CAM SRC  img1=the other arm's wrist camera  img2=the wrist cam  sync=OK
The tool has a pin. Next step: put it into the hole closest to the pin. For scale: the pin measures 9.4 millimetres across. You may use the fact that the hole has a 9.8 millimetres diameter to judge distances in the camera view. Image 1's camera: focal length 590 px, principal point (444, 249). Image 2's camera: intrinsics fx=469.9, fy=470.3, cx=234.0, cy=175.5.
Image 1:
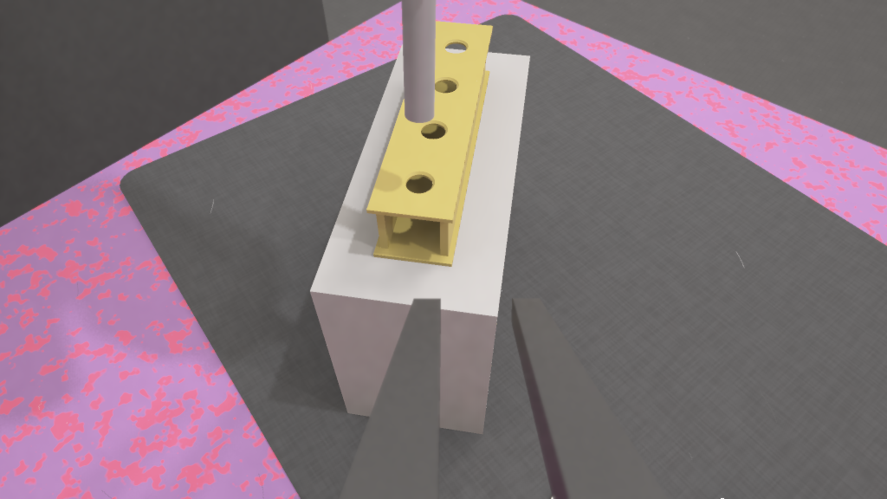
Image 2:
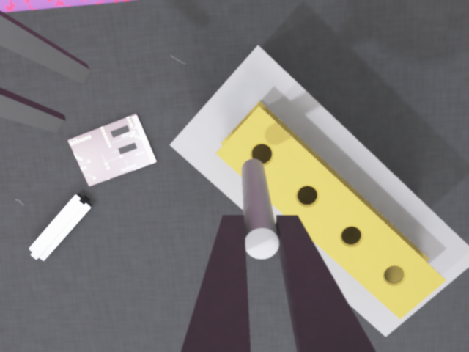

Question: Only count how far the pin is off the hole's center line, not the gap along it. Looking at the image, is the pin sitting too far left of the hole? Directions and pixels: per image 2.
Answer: Yes
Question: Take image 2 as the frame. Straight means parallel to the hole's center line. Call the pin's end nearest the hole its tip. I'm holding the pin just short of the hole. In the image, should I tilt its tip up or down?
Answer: Down
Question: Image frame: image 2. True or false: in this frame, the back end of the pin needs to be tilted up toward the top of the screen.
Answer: True
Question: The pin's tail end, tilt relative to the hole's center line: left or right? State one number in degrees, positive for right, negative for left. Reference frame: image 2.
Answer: 4
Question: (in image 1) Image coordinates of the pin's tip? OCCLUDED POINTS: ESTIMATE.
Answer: (419, 114)
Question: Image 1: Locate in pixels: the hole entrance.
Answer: (419, 182)
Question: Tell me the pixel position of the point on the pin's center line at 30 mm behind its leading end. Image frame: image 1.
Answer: (418, 22)
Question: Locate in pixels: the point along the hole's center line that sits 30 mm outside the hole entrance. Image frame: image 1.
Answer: (415, 115)
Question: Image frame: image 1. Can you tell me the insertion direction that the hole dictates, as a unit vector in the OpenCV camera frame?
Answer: [0.00, 0.63, 0.78]
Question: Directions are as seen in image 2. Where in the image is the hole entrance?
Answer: (261, 154)
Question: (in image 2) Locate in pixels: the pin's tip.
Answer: (253, 169)
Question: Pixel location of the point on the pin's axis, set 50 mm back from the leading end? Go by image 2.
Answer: (259, 221)
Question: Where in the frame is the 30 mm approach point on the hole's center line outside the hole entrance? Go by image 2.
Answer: (261, 169)
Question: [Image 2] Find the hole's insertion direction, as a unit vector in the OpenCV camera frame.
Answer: [0.07, -0.25, 0.97]
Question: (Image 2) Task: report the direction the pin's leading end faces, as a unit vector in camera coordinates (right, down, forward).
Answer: [0.00, -0.32, 0.95]
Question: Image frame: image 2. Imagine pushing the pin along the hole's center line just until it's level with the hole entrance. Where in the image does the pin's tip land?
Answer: (255, 153)
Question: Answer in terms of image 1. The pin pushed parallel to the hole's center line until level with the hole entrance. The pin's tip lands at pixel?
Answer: (422, 187)
